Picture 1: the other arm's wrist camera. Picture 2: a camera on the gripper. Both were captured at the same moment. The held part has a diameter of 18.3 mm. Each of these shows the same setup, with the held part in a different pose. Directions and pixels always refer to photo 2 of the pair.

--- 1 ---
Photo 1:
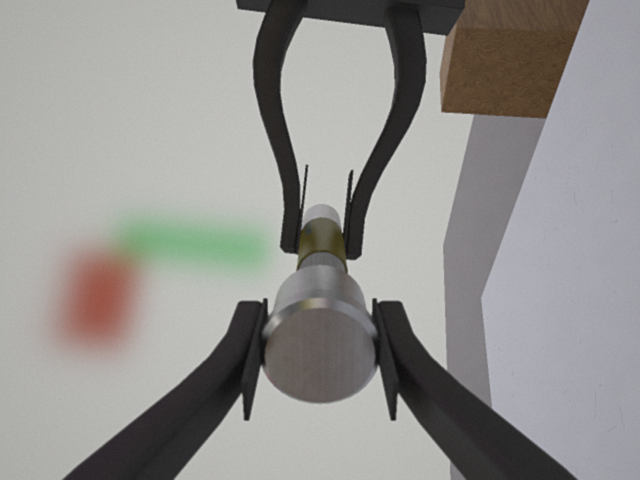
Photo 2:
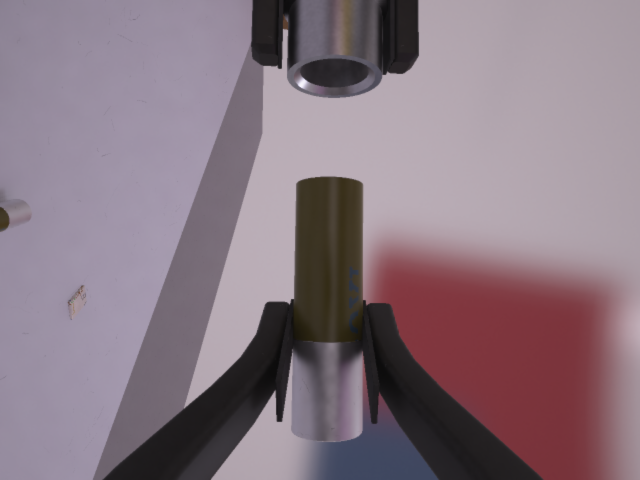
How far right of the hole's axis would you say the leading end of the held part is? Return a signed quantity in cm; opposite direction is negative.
-0.09

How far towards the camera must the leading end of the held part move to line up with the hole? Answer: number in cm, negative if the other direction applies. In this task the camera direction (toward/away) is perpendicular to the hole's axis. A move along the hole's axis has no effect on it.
0.19

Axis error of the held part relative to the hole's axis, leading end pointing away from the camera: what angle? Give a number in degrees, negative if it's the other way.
0

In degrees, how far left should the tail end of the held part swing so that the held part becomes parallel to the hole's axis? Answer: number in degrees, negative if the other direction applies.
0
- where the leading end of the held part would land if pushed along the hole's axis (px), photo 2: [330, 81]

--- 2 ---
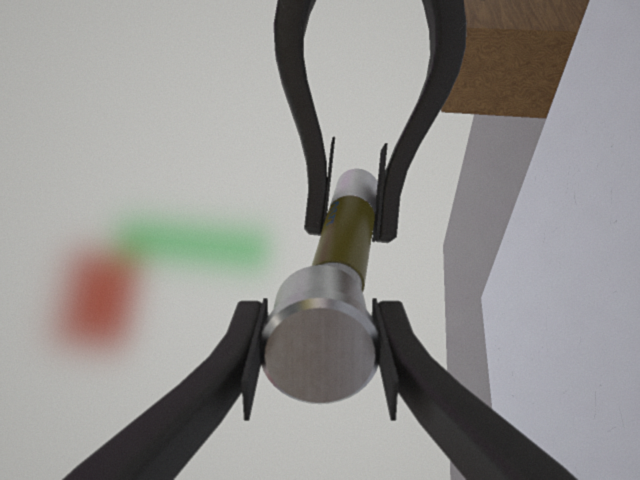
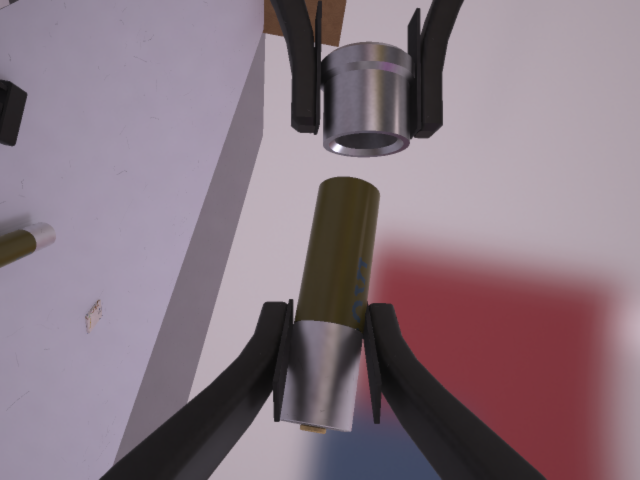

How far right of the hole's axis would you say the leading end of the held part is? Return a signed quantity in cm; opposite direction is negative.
-0.48

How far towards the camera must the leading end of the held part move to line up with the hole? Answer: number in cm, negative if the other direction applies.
-0.18

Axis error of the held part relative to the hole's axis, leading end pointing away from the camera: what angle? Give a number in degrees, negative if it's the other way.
18

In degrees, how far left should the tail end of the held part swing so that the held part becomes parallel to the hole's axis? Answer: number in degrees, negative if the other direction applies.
-7
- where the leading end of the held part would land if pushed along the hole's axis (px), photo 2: [349, 143]

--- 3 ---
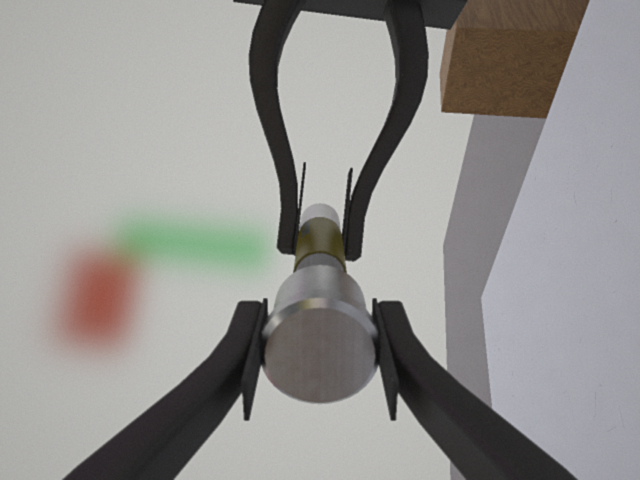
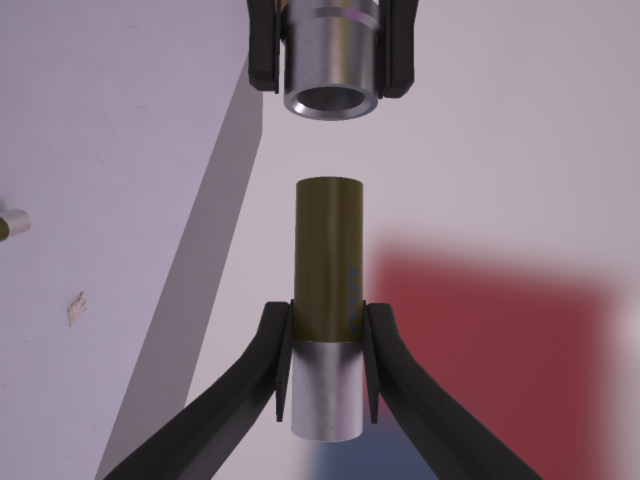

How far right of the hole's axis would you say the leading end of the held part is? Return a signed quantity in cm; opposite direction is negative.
0.00

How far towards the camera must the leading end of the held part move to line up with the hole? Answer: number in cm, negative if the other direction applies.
0.00

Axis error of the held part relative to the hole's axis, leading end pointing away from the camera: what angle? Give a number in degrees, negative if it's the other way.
0

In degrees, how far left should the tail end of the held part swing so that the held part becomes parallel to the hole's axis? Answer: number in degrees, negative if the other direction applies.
0
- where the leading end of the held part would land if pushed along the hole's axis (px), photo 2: [330, 104]

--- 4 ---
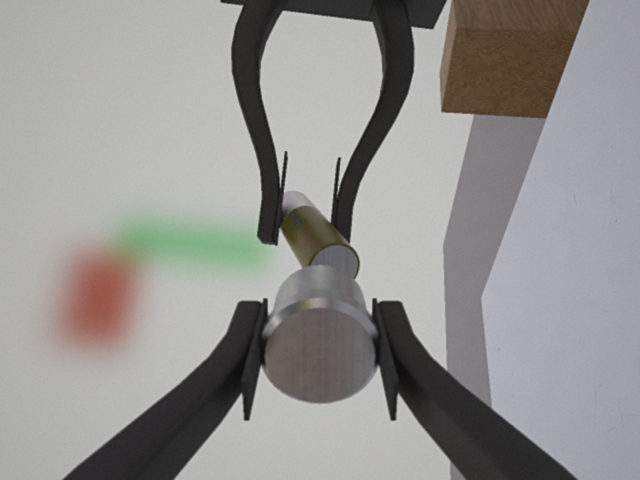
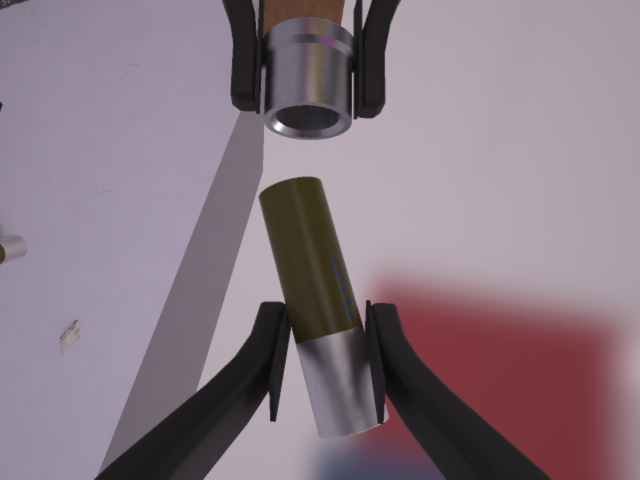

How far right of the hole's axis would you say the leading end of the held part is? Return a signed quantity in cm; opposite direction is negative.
-0.46

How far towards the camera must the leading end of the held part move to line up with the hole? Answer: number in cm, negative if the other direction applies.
-0.34

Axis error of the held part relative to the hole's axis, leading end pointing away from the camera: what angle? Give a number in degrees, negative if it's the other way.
3

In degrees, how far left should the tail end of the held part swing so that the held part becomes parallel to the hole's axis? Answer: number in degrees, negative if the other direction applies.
16
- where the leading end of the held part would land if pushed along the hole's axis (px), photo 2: [292, 117]
